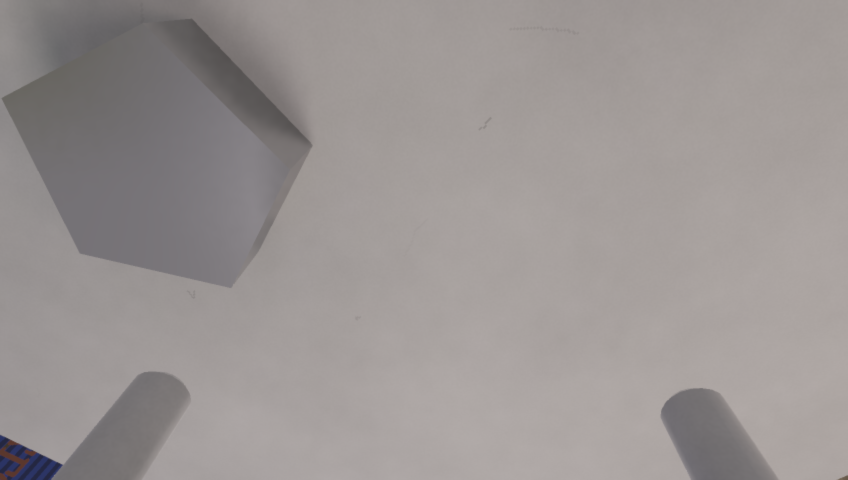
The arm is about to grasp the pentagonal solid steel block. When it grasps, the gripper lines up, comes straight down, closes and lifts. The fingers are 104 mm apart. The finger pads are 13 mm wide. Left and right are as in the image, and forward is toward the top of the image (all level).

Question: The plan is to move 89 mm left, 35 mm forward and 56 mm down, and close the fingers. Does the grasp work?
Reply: Yes.
